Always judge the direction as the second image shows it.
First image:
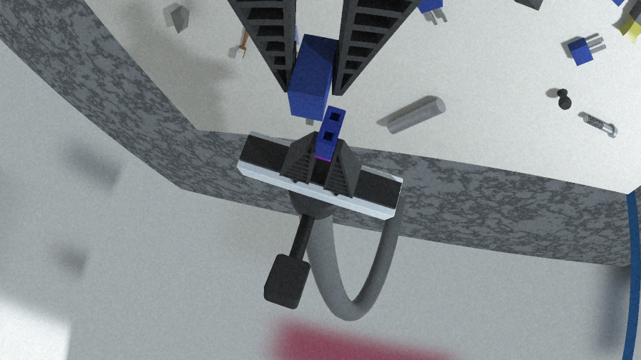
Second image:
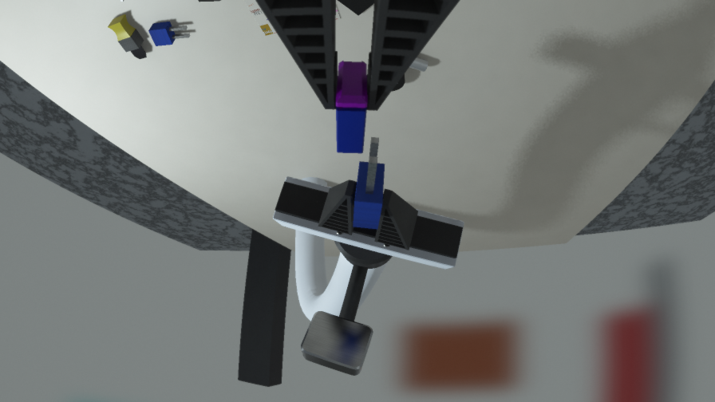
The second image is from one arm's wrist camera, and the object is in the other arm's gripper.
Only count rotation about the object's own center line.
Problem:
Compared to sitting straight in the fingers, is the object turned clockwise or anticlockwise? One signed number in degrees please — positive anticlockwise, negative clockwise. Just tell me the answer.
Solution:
+10
